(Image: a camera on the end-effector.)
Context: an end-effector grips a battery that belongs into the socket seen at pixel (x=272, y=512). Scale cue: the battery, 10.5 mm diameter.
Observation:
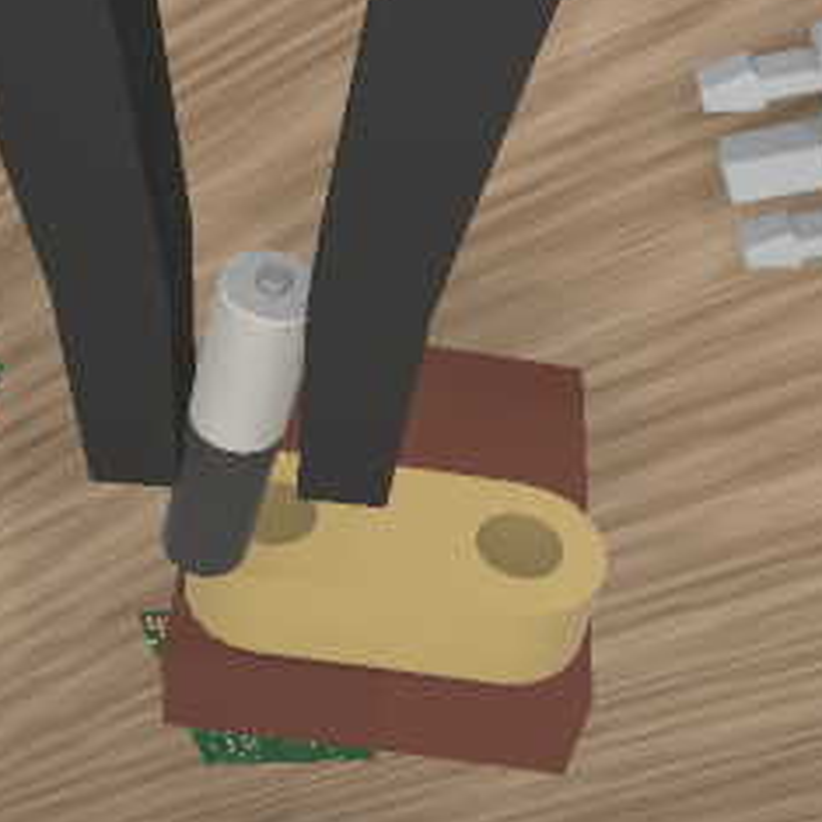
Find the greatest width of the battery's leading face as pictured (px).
83
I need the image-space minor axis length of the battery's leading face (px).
66
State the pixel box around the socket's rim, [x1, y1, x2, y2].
[227, 480, 317, 545]
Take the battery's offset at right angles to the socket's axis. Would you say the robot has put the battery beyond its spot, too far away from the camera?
No
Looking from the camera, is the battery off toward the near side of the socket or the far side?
Near side
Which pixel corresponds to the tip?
(204, 543)
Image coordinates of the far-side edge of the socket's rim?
(273, 480)
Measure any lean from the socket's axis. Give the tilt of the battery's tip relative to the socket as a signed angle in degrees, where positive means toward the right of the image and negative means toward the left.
-8°
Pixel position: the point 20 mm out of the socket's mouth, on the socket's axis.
(281, 393)
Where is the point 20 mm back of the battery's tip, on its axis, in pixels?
(231, 438)
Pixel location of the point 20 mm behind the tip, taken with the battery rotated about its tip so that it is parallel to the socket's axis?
(206, 421)
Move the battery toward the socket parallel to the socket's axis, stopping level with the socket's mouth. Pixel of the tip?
(204, 556)
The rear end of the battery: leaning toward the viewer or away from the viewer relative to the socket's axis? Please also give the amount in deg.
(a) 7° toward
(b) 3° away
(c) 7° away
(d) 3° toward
a
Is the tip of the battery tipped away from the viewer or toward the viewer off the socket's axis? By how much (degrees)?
7° away
